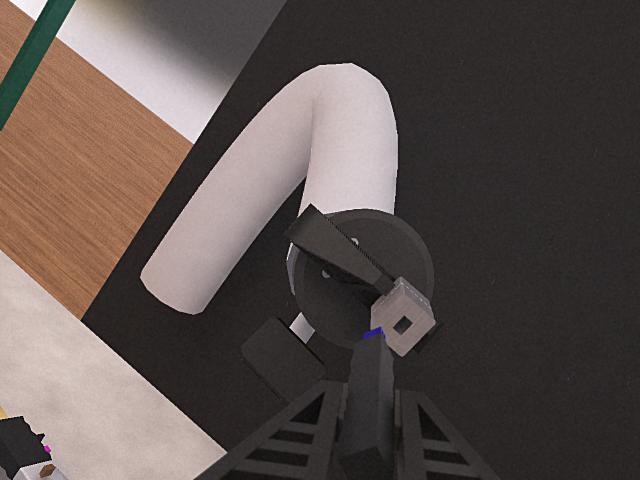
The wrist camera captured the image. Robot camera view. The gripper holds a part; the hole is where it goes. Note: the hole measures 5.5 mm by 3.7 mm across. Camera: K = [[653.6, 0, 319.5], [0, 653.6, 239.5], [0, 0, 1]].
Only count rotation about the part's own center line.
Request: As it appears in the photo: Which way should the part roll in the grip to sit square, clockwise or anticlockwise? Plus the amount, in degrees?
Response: 29.6 degrees clockwise
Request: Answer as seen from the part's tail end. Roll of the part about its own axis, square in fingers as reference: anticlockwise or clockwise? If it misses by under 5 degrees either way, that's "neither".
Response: Anticlockwise
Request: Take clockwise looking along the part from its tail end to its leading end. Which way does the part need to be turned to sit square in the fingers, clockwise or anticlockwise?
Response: Clockwise
